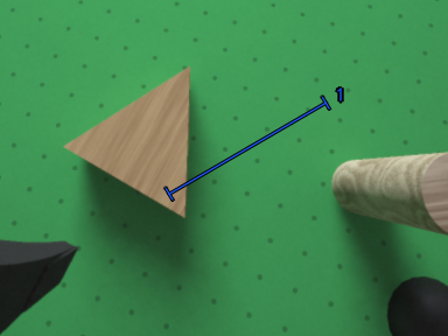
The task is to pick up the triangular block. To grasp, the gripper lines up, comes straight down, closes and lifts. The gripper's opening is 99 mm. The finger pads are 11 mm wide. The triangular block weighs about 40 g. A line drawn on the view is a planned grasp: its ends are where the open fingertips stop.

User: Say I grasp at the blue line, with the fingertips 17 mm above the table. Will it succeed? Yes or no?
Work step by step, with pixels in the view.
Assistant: Open fingertips: (169, 194) and (325, 102)
Way in: a finger hits the triangular block at (172, 205).
Answer: No
